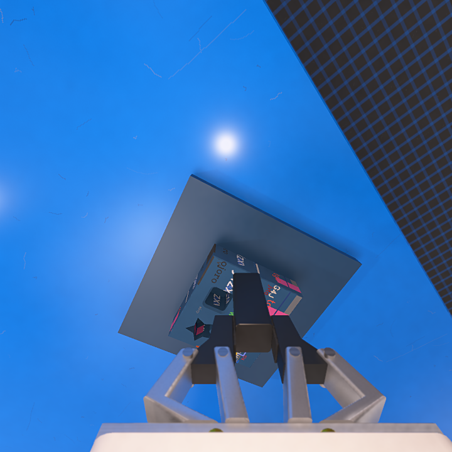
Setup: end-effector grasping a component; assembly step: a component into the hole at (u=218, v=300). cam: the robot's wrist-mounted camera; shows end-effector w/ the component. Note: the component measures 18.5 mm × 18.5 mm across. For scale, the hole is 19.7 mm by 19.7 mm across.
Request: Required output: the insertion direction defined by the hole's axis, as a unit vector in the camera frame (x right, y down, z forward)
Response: [0.00, -0.33, 0.94]

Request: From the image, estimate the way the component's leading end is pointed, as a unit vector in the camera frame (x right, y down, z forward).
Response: [0.00, -0.33, 0.94]

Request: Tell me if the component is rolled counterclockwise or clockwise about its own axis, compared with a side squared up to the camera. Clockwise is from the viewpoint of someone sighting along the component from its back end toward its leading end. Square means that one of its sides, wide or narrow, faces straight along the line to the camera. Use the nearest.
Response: clockwise

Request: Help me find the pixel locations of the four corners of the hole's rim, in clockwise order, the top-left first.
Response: (213, 287), (234, 296), (223, 313), (203, 304)

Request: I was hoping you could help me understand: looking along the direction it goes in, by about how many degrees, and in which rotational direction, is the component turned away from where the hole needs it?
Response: 27° counterclockwise

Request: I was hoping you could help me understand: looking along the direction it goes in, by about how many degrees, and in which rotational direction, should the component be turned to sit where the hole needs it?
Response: 27° clockwise

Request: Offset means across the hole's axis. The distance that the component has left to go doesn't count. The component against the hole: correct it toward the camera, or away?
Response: away

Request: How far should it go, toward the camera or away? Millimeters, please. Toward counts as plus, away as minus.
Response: -33.4 mm

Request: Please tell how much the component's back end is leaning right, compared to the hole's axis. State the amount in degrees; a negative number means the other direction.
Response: 0

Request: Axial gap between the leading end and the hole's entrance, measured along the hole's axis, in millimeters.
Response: 26.5 mm

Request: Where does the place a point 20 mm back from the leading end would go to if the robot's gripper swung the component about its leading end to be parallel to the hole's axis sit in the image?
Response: (248, 302)

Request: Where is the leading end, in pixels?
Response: (245, 284)

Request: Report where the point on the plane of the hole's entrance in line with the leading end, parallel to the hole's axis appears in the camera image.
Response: (243, 265)
